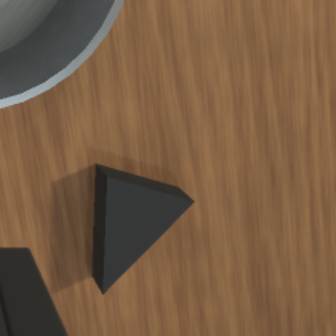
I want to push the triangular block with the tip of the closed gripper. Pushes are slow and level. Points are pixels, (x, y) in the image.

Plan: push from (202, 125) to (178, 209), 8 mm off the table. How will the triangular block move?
It slides, and turns clockwise by about 30° (seen from above).

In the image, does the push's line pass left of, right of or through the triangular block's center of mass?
Right of it

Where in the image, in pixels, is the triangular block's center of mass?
(128, 217)

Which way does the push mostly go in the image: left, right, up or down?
down
